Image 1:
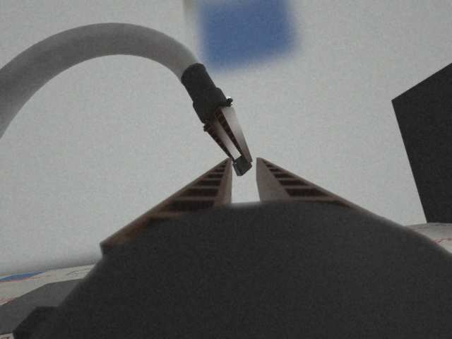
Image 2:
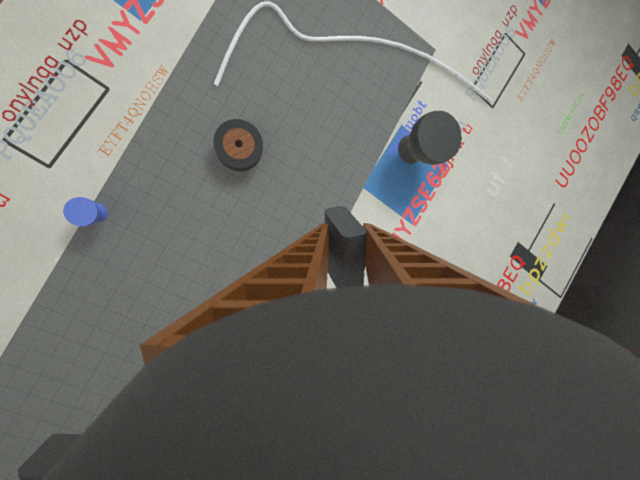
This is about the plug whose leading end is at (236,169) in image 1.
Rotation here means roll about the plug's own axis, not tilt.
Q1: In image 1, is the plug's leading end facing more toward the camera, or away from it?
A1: toward

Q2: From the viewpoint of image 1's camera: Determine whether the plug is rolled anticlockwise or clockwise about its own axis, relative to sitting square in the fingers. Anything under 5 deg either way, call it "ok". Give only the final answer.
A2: clockwise

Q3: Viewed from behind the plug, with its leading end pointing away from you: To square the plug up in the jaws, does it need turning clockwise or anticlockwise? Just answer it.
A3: clockwise

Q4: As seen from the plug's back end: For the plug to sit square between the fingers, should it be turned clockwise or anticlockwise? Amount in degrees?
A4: 20.5 deg clockwise

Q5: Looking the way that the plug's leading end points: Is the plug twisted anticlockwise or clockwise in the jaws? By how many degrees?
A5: 20.5 deg anticlockwise
